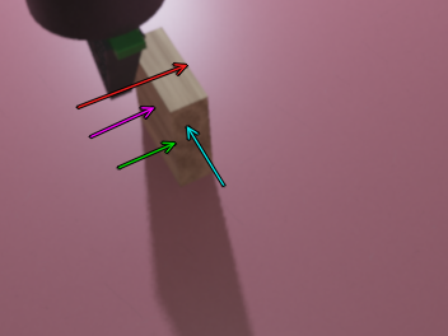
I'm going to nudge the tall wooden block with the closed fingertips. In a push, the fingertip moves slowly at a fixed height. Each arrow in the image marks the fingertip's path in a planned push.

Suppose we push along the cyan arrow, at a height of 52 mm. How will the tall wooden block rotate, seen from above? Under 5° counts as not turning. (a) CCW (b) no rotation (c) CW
b
